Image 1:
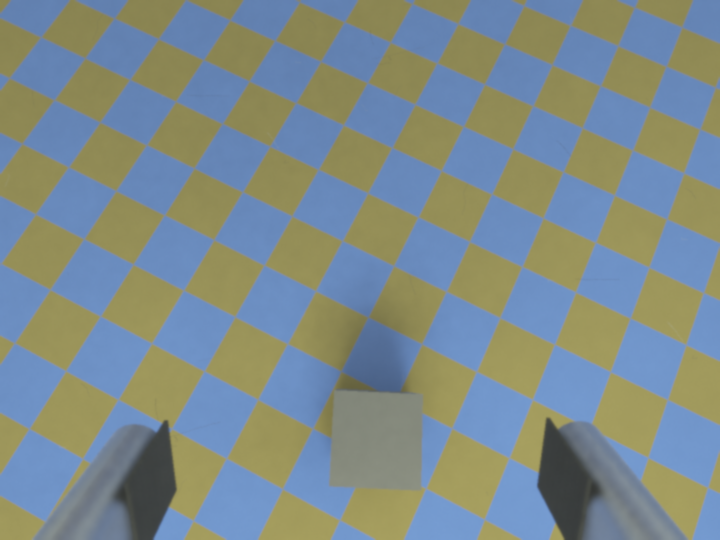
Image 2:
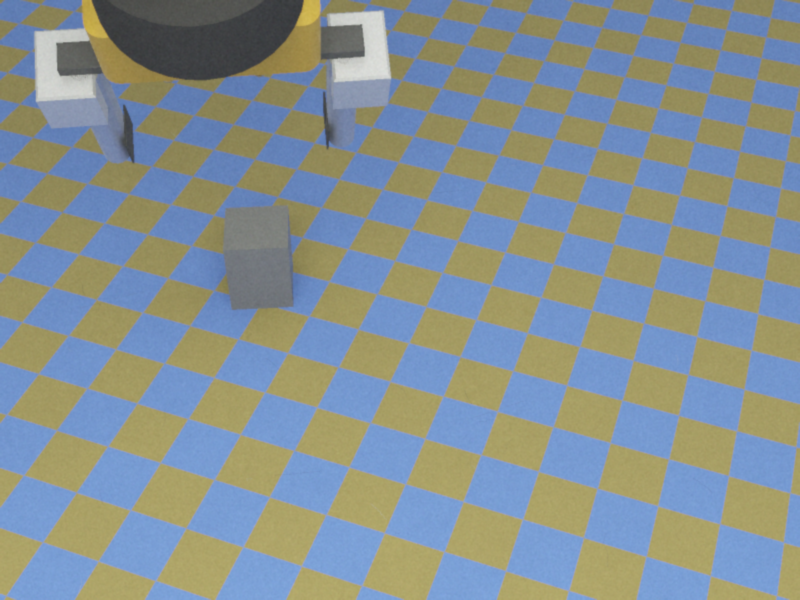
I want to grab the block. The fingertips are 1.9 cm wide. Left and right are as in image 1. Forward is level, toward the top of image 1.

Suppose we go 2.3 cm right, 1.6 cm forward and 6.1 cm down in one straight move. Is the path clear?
Yes.
